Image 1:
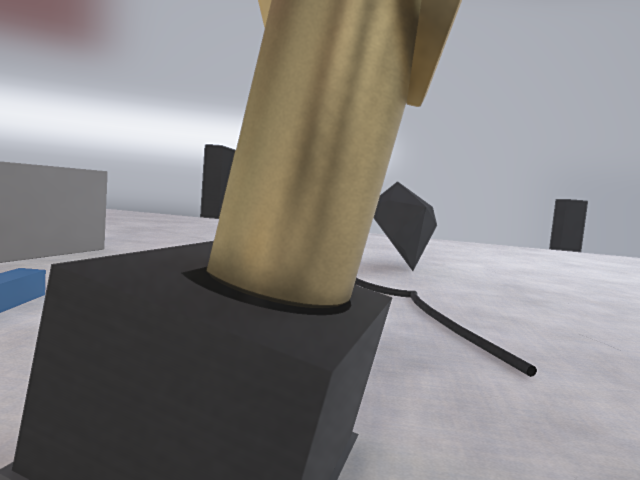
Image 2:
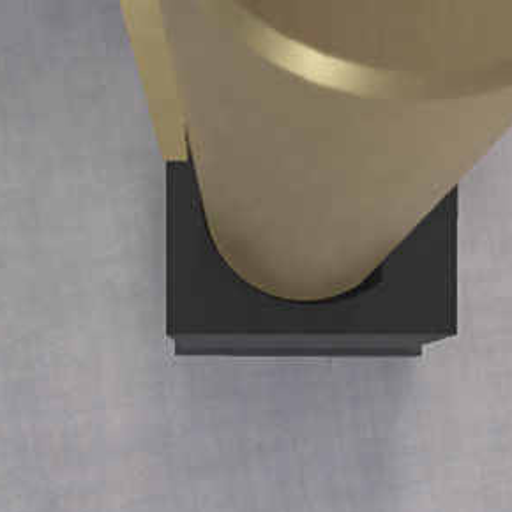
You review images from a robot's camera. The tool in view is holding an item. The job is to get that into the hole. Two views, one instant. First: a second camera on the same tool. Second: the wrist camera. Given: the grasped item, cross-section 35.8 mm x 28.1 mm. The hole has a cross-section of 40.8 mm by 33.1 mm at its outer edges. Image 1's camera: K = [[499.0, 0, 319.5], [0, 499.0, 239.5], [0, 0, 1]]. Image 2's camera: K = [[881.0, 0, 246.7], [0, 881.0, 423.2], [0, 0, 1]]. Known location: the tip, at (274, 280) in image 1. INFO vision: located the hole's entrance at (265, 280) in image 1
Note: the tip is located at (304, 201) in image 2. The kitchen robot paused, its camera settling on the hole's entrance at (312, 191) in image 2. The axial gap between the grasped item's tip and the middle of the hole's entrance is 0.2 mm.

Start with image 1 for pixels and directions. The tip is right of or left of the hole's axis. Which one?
right

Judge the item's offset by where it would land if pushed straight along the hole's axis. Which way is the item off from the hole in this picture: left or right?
right

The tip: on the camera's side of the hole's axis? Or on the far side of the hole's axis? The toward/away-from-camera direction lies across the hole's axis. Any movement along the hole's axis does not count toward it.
far side

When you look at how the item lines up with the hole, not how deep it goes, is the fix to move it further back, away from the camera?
No

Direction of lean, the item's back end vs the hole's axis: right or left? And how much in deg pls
0°

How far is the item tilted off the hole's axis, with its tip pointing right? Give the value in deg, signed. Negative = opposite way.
0
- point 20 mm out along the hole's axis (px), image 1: (287, 196)
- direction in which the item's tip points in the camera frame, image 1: [-0.26, 0.95, 0.15]
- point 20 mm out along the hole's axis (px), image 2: (321, 162)
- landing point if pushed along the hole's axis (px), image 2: (304, 202)
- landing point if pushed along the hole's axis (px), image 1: (274, 281)
